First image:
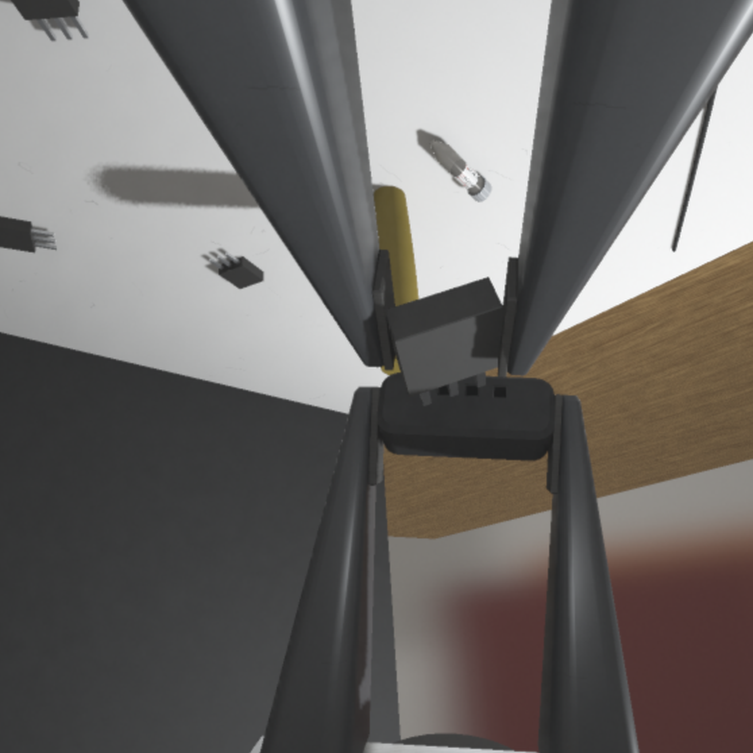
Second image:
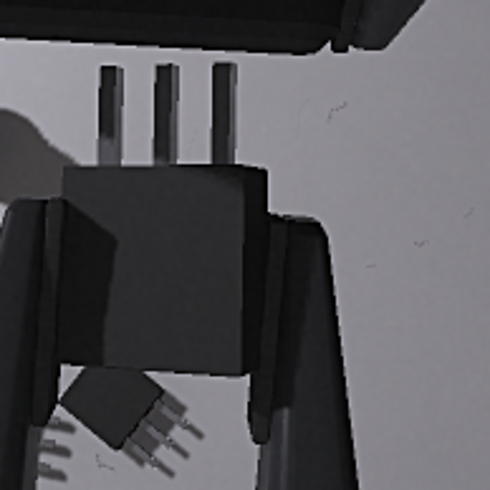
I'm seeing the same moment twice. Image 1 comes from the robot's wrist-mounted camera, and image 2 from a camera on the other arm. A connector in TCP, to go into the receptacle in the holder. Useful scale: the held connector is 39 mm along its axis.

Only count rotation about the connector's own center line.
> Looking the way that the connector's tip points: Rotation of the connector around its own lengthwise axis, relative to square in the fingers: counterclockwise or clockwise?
counterclockwise
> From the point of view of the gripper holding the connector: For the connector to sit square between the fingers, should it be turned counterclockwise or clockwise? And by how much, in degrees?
clockwise, 23 degrees
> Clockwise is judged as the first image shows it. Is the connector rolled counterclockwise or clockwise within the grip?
counterclockwise
